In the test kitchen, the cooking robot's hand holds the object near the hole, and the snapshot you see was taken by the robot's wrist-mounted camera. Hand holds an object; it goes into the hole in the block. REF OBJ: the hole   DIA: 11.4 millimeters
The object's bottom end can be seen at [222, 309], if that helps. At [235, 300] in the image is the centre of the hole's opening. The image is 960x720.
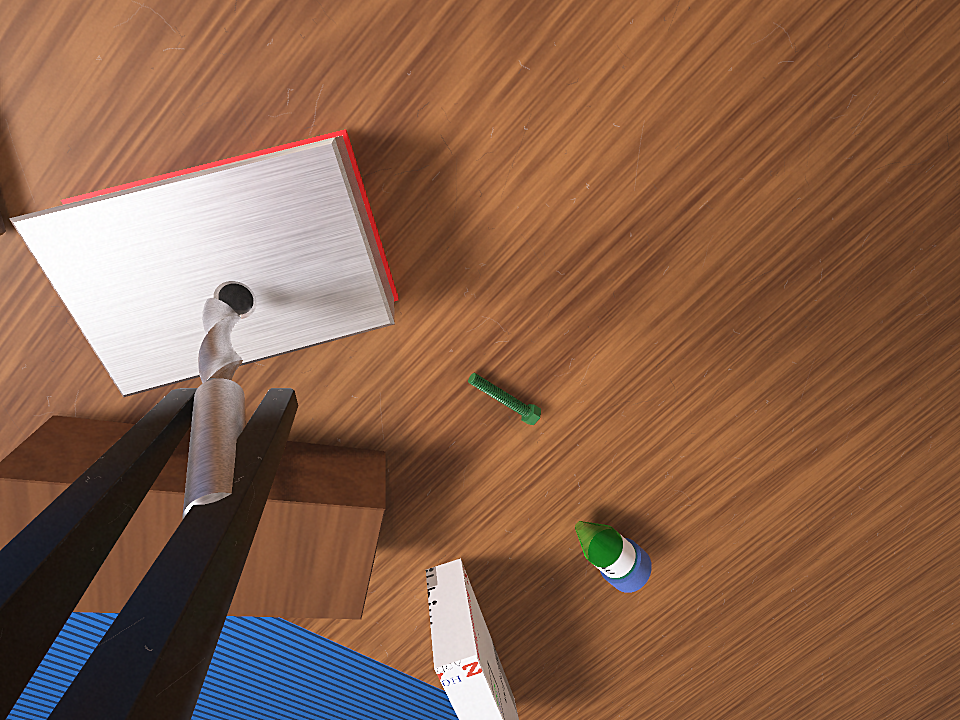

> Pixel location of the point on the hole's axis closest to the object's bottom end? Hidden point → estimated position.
[226, 311]
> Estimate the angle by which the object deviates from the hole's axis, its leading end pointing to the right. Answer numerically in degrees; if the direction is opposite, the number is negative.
-13
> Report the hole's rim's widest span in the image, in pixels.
36
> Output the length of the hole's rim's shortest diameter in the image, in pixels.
30
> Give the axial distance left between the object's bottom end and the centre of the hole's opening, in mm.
11.1
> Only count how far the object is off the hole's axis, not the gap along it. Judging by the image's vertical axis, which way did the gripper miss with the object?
Up
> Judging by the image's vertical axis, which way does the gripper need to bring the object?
Down
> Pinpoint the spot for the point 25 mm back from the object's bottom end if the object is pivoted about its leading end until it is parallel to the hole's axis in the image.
[196, 339]
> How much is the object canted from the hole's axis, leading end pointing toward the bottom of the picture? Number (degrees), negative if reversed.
-6
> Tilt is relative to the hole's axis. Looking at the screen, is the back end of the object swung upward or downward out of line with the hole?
downward
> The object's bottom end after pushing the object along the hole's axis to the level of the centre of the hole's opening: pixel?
[231, 298]
